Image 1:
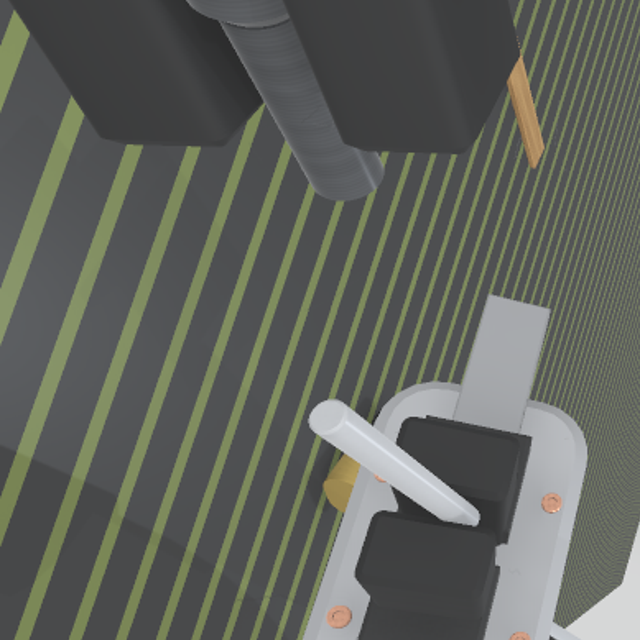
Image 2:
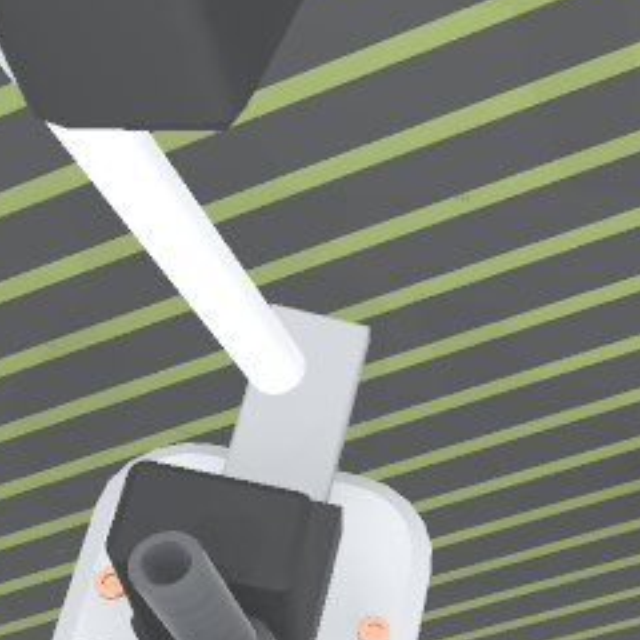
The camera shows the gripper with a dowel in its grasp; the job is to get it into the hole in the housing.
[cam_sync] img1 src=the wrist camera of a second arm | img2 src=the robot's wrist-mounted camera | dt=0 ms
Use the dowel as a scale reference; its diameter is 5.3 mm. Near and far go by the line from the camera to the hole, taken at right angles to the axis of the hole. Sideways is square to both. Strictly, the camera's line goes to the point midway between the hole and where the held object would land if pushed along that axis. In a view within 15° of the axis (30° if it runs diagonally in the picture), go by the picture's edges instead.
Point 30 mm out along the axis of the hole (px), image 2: (60, 412)
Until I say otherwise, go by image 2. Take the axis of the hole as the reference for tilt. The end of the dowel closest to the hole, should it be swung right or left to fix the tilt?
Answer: It should be swung left.
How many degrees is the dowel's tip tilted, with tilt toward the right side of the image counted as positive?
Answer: 8°
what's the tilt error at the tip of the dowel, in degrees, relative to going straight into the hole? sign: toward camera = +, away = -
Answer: -2°
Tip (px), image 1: (326, 415)
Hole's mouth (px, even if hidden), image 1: (347, 174)
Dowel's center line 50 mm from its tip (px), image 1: (463, 517)
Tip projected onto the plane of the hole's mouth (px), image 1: (223, 290)
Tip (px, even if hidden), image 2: (279, 371)
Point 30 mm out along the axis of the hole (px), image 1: (419, 318)
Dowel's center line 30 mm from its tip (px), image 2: (132, 172)
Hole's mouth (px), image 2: (165, 563)
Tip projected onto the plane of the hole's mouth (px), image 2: (342, 520)
